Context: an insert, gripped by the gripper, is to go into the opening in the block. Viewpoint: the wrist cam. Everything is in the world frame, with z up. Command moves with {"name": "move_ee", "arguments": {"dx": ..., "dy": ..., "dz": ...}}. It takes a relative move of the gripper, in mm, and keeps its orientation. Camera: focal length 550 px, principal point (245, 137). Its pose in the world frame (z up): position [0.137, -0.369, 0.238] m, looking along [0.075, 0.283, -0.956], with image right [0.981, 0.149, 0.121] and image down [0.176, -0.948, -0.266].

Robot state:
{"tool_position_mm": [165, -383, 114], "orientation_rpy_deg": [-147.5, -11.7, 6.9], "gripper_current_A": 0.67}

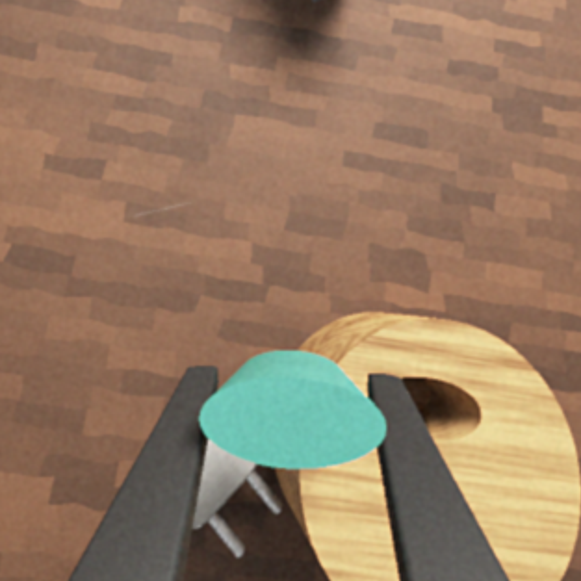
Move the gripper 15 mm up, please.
{"name": "move_ee", "arguments": {"dx": 0, "dy": 0, "dz": 15}}

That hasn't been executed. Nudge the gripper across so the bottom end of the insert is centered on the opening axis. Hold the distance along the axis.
{"name": "move_ee", "arguments": {"dx": 46, "dy": -4, "dz": 0}}
